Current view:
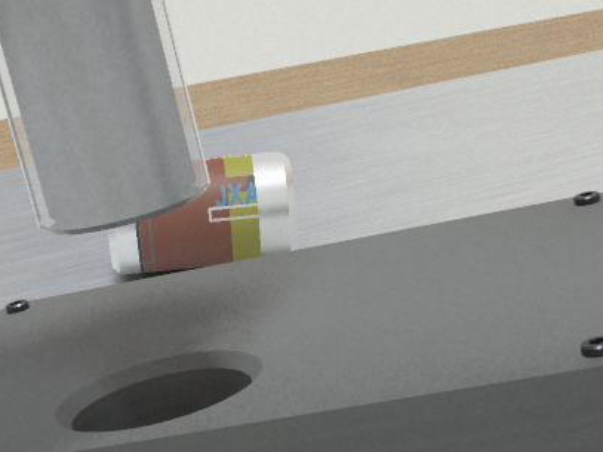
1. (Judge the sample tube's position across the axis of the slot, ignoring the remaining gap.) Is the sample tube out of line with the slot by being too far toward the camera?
No
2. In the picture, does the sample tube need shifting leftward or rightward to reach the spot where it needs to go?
It needs shifting leftward.
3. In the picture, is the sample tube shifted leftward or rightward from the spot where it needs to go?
It's shifted rightward.
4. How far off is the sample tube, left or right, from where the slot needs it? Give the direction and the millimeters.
2 mm right
